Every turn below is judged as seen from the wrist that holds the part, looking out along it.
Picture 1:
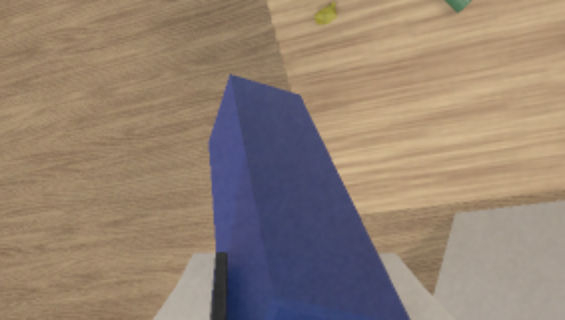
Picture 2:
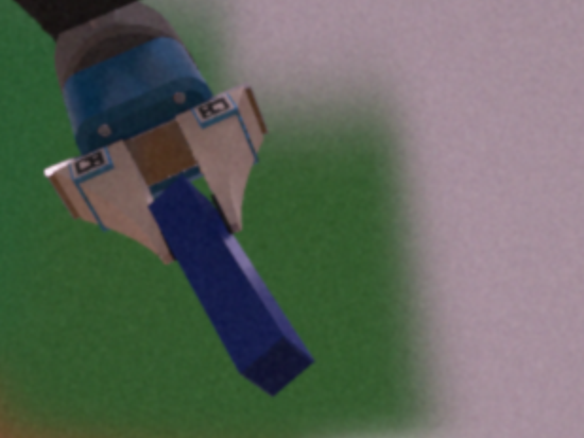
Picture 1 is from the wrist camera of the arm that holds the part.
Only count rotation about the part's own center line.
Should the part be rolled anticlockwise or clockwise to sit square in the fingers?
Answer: anticlockwise
